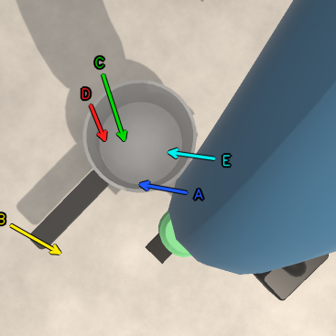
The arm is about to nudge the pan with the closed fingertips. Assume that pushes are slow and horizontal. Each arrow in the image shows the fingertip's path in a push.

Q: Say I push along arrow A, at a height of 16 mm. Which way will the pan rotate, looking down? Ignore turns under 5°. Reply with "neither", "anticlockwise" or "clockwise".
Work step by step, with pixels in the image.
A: The push goes from [186, 192] to [140, 184].
In the image, it goes mostly left.
The center of mass is at [136, 144].
The push's line passes below the center of mass.
Pushing left, below the center of mass, turns it clockwise.
Answer: clockwise
